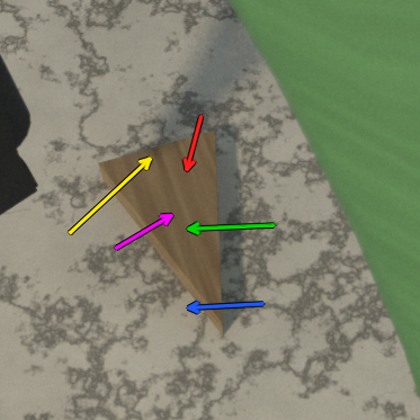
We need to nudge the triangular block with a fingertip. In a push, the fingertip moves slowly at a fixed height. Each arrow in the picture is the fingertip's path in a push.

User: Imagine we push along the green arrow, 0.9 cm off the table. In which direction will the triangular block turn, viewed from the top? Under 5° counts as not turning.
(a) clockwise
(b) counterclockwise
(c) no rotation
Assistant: a
